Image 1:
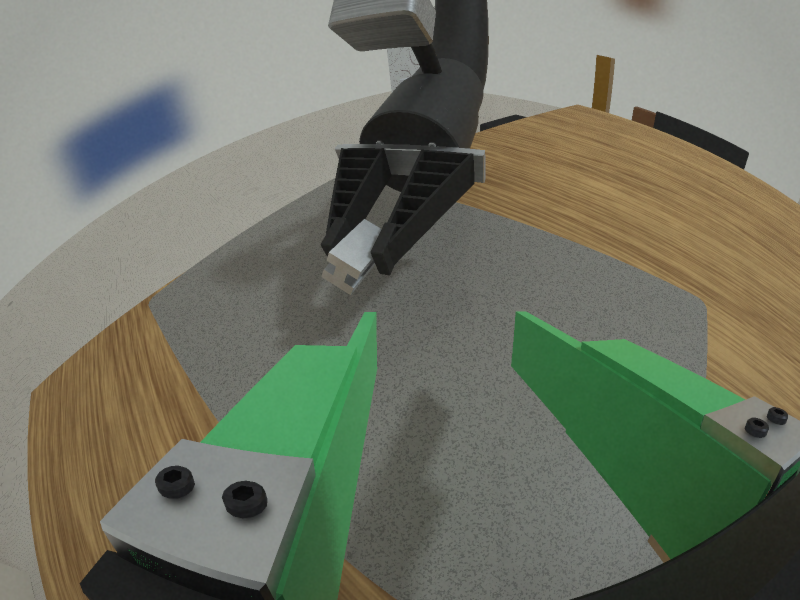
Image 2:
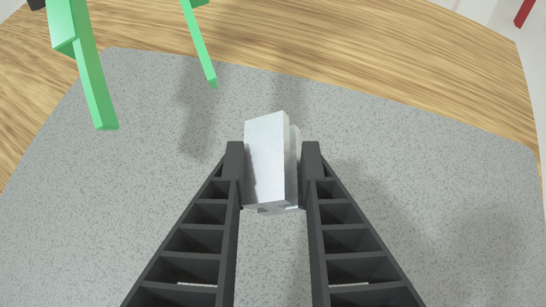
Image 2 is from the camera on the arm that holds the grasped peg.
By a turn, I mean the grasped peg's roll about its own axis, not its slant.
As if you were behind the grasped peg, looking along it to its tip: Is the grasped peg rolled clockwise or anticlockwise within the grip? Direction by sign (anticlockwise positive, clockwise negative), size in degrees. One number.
27
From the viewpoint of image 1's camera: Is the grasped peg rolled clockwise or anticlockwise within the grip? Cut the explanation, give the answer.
Clockwise
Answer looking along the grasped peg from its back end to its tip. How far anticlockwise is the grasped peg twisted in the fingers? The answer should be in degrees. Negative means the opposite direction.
27
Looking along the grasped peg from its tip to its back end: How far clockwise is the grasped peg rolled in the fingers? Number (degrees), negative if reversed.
27
